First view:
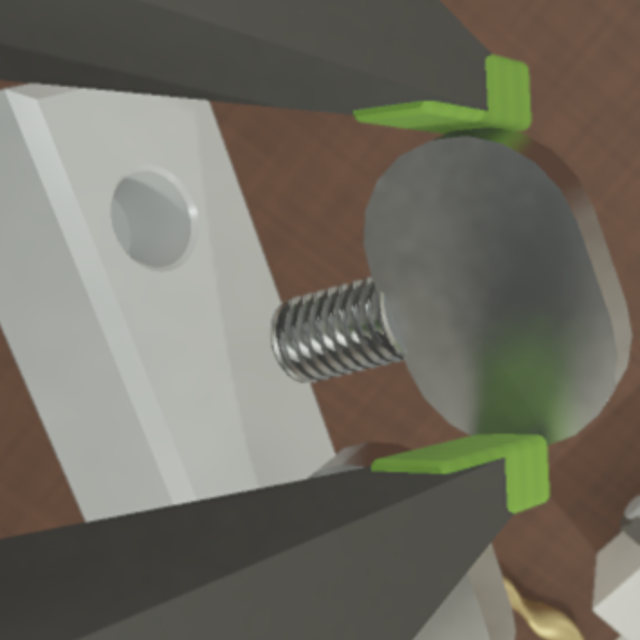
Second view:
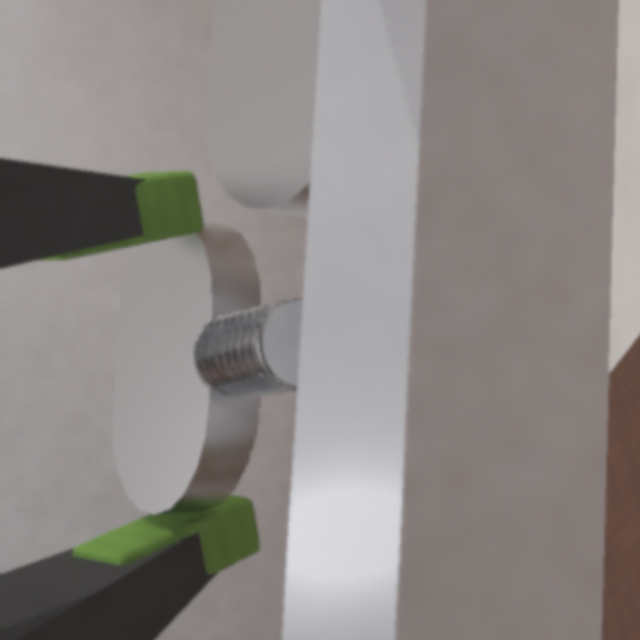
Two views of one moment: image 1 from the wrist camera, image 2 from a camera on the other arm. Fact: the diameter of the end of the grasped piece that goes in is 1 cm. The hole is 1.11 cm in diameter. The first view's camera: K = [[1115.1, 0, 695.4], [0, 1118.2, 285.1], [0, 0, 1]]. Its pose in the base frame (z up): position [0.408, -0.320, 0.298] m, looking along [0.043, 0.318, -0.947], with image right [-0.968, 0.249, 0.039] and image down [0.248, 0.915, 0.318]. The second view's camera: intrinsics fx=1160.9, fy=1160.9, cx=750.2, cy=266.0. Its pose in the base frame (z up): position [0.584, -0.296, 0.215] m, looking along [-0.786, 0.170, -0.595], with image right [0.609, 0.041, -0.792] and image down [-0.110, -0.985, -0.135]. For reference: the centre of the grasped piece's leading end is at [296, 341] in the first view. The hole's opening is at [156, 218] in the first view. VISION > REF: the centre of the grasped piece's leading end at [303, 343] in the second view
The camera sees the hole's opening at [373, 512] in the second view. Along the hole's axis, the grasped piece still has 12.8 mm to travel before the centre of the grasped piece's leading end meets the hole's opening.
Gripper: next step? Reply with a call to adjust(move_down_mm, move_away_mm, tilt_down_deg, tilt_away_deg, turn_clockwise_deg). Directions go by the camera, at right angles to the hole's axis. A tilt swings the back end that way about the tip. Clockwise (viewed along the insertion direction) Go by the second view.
adjust(16.7, 0.0, -4, -7, 0)
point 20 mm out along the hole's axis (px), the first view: [296, 190]
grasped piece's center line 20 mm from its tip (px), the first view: [451, 302]
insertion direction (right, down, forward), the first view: [-0.92, 0.12, 0.37]
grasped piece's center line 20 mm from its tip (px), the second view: [210, 360]
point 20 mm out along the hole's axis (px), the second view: [247, 502]
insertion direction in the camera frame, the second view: [0.84, -0.06, -0.53]
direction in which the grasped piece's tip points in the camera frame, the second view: [0.77, -0.14, -0.62]
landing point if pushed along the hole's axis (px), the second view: [385, 340]
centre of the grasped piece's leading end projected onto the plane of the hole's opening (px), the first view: [210, 353]
